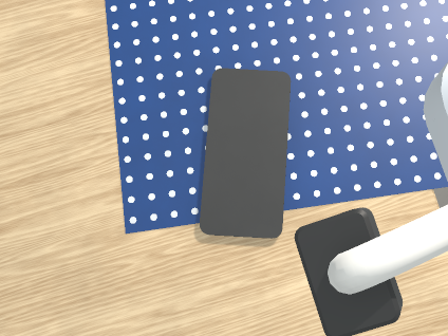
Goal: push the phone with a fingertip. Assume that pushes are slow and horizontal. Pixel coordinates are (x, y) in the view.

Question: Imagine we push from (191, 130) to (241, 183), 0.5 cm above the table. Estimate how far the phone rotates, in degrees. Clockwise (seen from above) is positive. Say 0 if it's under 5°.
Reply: -26
